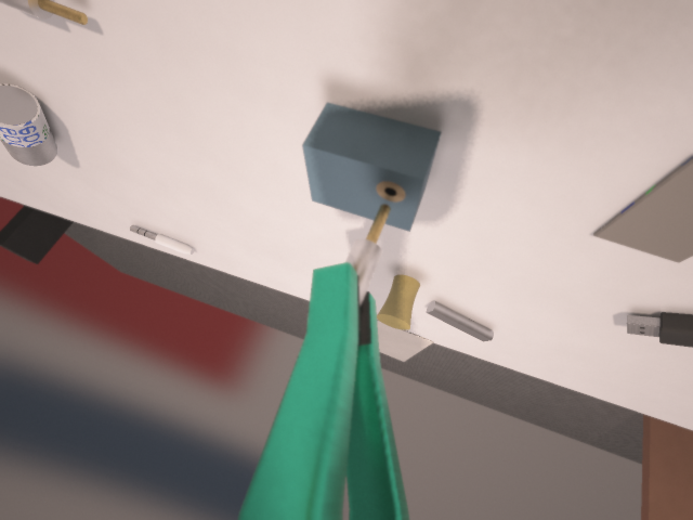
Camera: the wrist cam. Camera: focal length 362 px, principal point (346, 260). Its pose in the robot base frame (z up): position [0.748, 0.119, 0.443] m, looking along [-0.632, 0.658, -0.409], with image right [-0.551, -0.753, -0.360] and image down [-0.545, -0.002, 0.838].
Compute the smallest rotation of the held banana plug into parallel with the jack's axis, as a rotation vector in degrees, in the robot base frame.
[2, 0, 0]

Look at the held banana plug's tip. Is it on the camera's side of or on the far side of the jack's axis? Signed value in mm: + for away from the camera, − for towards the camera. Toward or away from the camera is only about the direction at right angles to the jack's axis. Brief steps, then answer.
Tip at (386, 206), jack at (390, 191)
Gap along the axis ≈ 2.4 mm
Pushed straight in, it lands at (388, 201)
Its miss has a component of 9.5 px away from the camera
Scale that way ≈ 1.68 px/mm
Offset = 9.5 / 1.68 = 5.7 mm
Answer: 5.7

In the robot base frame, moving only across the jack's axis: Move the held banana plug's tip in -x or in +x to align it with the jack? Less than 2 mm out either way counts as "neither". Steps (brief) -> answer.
Move right ≈ -0.4 mm, along [-0.69, -0.73, 0.00]
Move away from the camera ≈ -5.7 mm, along [-0.73, 0.69, 0.00]
x: -0.4 × -0.69 + -5.7 × -0.73 = 4.4 mm
Answer: +x

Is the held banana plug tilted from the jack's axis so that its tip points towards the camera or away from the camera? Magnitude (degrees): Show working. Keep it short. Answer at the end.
Tip at (386, 206)
20 mm back along its center line: (366, 252)
If it were straight, that would be at (367, 252)
The difference has a component of 0.5 px away from the camera
At about 1.32 px/mm, that's 0.5 / 1.32 = 0.4 mm
Its tail end leans asin(0.4 / 20) = 1° that way, so its tip points towards the camera
Answer: Towards, 1°

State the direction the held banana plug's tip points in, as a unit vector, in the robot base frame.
[0.00, -0.03, -1.00]

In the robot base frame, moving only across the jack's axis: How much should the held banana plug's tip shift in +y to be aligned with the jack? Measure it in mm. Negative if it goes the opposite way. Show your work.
Move right ≈ -0.4 mm, along [-0.69, -0.73, 0.00]
Move away from the camera ≈ -5.7 mm, along [-0.73, 0.69, 0.00]
y: -0.4 × -0.73 + -5.7 × 0.69 = -3.6 mm
Answer: -3.6

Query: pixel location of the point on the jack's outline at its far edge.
(389, 195)

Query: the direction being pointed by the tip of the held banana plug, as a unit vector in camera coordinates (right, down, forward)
[0.38, -0.84, 0.39]

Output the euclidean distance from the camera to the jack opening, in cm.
12.9 cm
